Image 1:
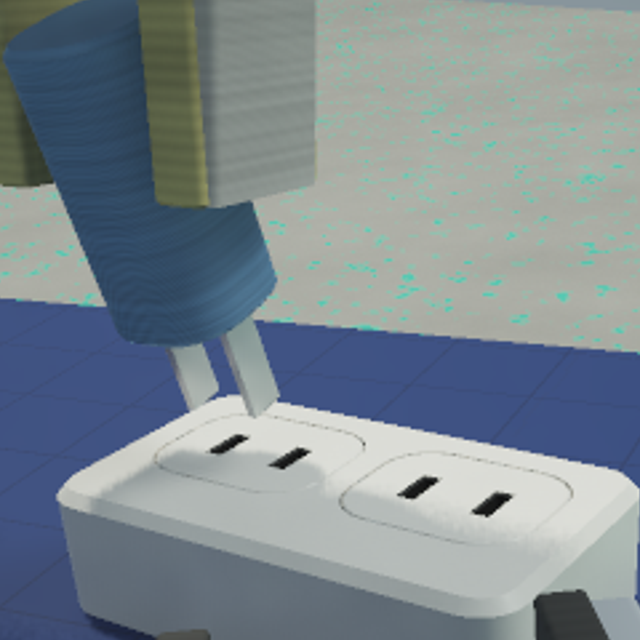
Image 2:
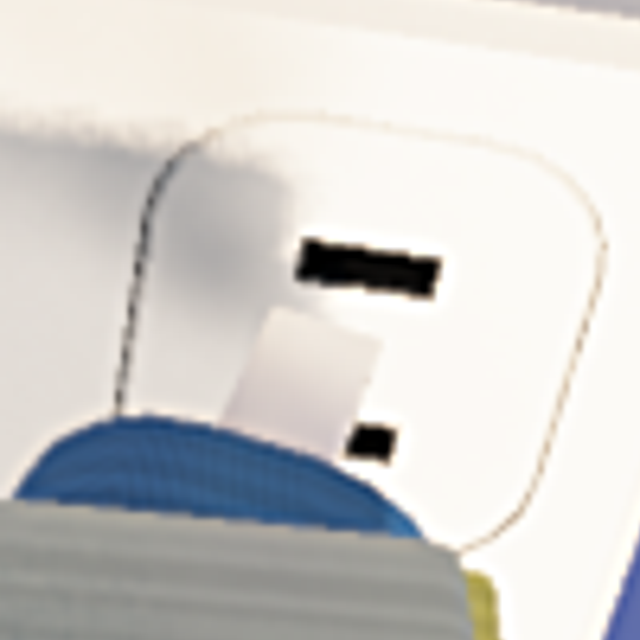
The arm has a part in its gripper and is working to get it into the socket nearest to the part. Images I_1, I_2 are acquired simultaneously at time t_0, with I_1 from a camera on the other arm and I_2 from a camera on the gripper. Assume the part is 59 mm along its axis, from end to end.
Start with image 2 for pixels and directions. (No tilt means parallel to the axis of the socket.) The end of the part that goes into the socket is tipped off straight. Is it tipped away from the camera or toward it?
away
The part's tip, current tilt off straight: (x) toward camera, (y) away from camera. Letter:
y
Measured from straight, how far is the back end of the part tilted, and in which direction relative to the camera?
6°, toward the camera
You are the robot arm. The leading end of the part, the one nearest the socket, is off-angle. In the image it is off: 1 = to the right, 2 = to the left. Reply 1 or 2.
1
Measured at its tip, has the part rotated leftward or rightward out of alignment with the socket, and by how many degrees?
Rightward, 12°
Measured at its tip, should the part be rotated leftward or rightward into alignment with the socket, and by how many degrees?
Leftward, 12°
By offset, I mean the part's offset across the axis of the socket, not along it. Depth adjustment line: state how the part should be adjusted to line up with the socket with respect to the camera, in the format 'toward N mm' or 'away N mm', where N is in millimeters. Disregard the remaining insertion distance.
away 2 mm
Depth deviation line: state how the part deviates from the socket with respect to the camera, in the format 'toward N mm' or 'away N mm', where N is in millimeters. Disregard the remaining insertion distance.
toward 2 mm
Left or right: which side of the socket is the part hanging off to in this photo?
left
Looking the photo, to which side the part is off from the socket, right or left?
Left
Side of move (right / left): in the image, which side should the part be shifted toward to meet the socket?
Right
